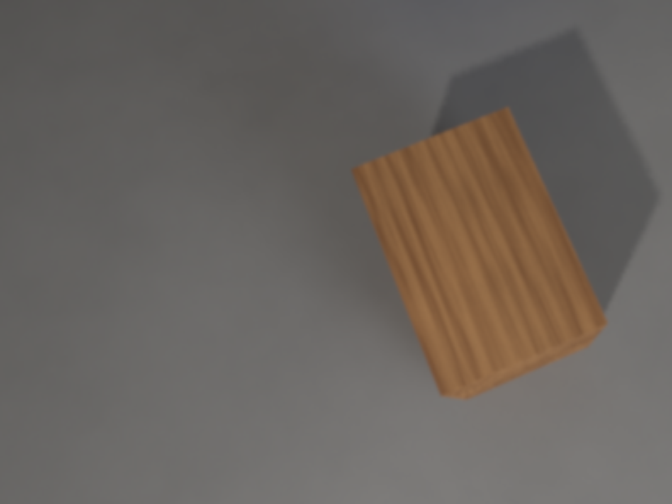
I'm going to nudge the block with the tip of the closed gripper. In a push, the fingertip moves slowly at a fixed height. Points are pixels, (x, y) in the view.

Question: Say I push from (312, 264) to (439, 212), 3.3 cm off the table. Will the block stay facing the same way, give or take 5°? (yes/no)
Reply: no
